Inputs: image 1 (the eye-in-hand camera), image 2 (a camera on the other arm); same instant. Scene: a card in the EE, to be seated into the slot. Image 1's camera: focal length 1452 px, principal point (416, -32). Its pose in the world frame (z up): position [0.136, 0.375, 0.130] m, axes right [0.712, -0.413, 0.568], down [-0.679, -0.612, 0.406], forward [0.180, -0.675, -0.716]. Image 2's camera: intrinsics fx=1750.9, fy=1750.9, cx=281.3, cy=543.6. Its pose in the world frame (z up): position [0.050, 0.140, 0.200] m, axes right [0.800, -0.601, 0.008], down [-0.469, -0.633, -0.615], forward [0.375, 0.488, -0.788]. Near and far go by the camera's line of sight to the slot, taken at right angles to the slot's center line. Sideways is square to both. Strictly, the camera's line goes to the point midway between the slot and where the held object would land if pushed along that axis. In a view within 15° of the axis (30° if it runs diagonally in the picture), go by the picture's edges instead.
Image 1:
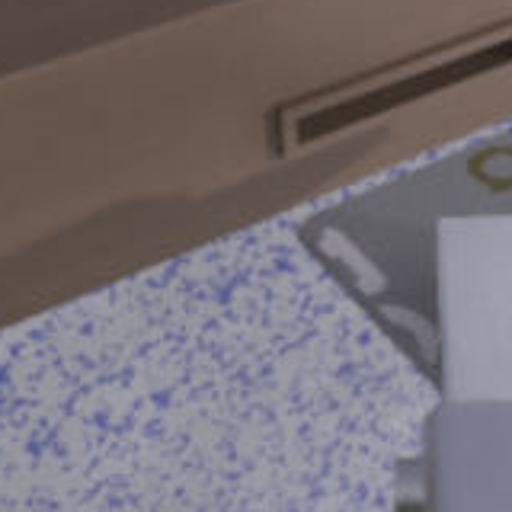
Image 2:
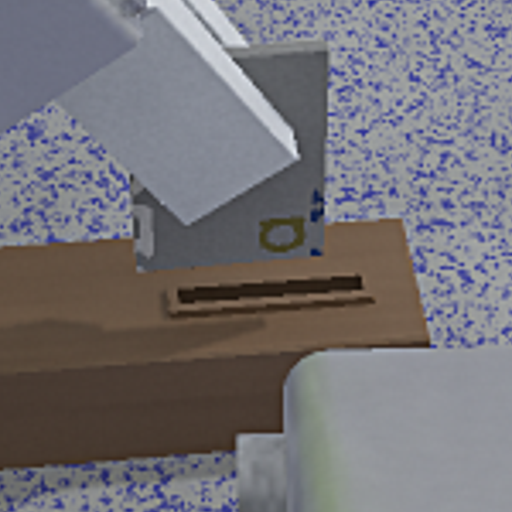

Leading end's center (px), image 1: (412, 178)
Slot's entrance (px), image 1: (411, 88)
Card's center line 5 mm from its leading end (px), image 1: (445, 208)
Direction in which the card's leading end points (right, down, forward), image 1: [-0.57, -0.41, 0.72]
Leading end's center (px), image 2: (229, 259)
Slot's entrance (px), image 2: (270, 289)
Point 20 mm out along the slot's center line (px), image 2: (271, 172)
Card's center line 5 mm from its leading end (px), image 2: (228, 230)
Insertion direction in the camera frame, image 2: [-0.01, 0.62, 0.79]
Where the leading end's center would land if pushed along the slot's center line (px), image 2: (230, 306)
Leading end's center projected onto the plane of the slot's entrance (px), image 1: (361, 131)

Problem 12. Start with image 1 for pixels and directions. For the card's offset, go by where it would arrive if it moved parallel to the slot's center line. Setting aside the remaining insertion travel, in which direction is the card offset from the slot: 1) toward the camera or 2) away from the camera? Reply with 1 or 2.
1

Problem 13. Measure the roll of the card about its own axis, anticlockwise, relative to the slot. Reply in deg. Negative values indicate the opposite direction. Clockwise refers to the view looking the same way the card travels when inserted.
1

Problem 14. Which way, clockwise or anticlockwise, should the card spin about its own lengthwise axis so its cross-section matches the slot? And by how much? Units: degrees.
1° clockwise

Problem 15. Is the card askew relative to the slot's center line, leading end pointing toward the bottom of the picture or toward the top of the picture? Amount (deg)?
0°

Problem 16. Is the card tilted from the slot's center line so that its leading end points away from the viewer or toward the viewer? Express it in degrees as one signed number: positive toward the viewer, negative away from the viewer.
0
